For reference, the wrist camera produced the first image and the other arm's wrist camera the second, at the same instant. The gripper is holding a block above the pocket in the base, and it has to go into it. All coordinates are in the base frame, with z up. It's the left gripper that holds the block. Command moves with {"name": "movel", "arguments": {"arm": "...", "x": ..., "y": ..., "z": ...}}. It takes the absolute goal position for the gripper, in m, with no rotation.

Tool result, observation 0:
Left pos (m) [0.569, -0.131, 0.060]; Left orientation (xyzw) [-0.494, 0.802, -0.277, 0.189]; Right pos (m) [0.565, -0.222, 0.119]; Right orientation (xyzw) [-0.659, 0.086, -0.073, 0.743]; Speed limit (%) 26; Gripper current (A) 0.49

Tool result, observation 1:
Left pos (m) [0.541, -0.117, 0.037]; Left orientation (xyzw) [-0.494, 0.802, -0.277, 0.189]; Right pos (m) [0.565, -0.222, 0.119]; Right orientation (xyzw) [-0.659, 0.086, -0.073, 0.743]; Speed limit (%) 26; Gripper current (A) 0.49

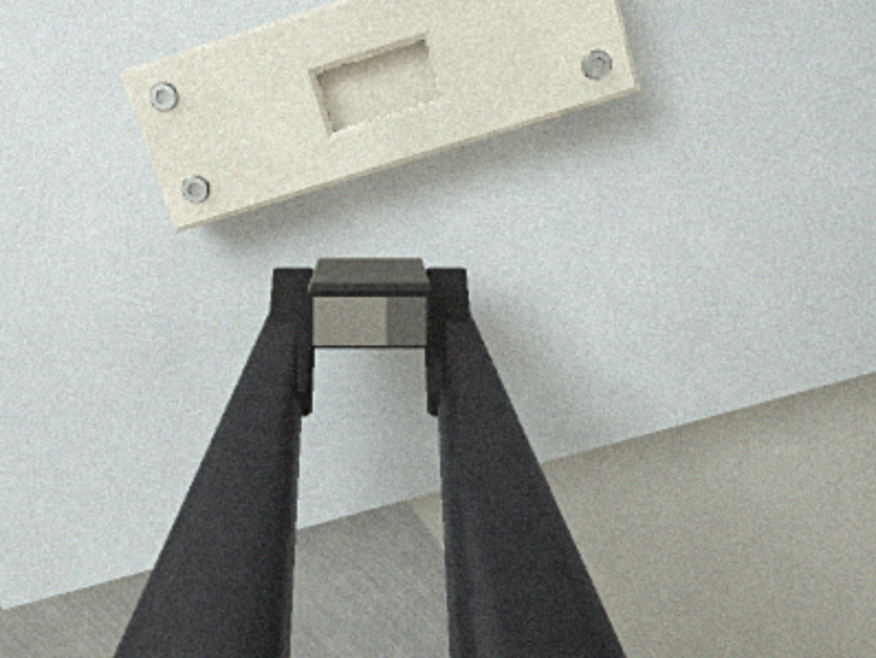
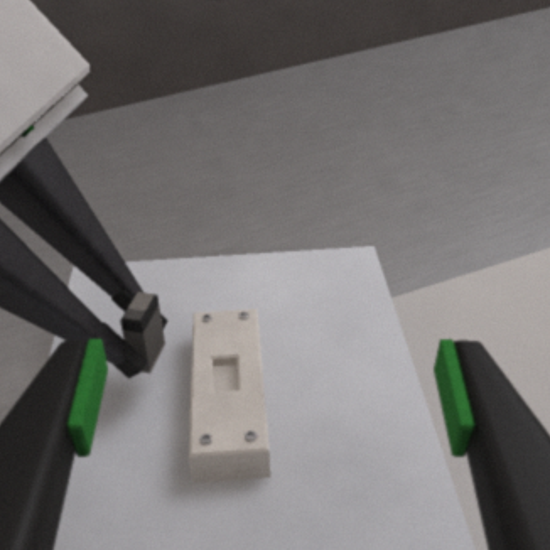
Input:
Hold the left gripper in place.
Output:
{"name": "movel", "arguments": {"arm": "left", "x": 0.541, "y": -0.117, "z": 0.037}}
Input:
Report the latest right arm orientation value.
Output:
[-0.659, 0.086, -0.073, 0.743]
